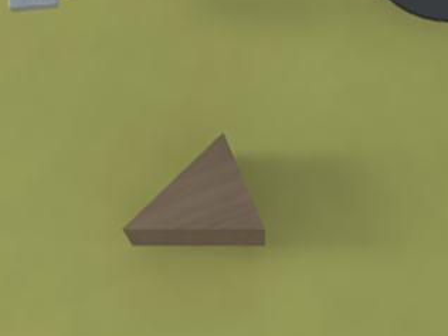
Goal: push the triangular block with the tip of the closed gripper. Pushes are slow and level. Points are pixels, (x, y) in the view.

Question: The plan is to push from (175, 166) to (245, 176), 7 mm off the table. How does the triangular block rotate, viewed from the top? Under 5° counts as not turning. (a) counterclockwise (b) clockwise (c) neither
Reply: b
